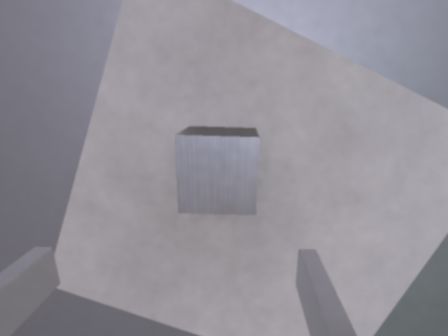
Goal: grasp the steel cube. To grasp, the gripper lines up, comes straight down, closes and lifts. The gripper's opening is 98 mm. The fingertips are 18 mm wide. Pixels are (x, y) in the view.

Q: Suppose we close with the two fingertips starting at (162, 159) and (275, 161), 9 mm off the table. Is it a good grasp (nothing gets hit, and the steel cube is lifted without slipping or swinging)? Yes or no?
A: Yes
